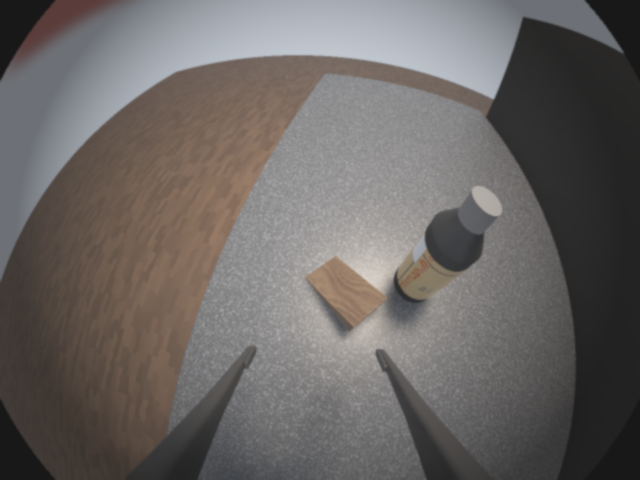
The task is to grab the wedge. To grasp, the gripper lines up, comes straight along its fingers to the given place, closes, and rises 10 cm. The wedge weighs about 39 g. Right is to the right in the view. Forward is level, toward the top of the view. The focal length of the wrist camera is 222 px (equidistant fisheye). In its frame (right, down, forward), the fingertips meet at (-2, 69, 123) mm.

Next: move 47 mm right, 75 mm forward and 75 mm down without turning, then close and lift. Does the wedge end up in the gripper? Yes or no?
No
